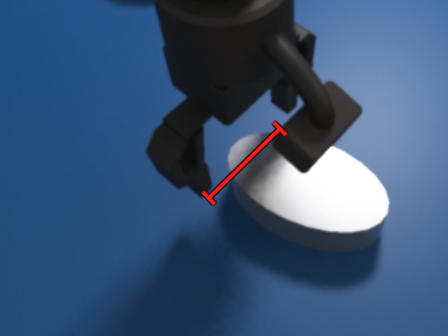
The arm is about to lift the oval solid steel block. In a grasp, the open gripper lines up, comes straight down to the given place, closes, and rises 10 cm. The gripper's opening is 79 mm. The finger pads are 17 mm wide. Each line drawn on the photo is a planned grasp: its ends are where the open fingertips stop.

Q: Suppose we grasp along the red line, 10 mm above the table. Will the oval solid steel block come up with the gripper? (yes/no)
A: no
